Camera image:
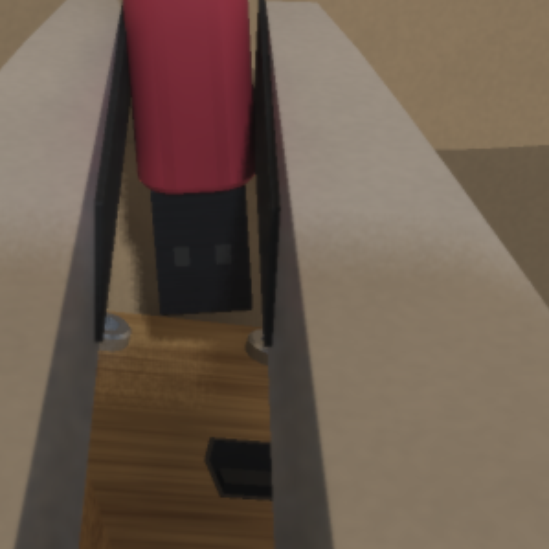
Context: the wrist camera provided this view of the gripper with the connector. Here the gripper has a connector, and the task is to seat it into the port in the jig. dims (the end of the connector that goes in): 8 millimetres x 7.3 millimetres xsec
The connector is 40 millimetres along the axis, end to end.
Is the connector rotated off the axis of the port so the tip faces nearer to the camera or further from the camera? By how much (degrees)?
Further, 6 degrees
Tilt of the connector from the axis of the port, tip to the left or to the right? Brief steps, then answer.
Tip at (206, 294)
20 mm back along its center line: (191, 82)
If it were straight, that would be at (265, 85)
The difference has a component of 70.1 px to the left
At about 11.83 px/mm, that's 70.1 / 11.83 = 5.9 mm
Its back end leans asin(5.9 / 20) = 17° that way, so its tip points to the right
So: Right
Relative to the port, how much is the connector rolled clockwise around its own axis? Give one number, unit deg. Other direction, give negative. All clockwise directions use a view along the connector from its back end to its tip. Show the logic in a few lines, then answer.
Across its tip, its midline runs from (161, 296) to (251, 291)
Matched to the port, that would run from (162, 302) to (250, 286)
So it's rolled about 14° clockwise
So: 14
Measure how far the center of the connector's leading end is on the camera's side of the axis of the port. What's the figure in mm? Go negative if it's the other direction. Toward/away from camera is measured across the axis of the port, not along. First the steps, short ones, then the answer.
Tip at (206, 294), port at (259, 469)
Gap along the axis ≈ 10.7 mm
Pushed straight in, it lands at (177, 398)
Its miss has a component of 43.5 px further from the camera
Scale that way ≈ 5.75 px/mm
Offset = 43.5 / 5.75 = 7.6 mm
So: -7.6
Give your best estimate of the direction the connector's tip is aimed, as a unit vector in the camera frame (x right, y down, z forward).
[0.06, 0.94, 0.34]
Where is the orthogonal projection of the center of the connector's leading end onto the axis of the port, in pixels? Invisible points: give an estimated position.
(292, 360)
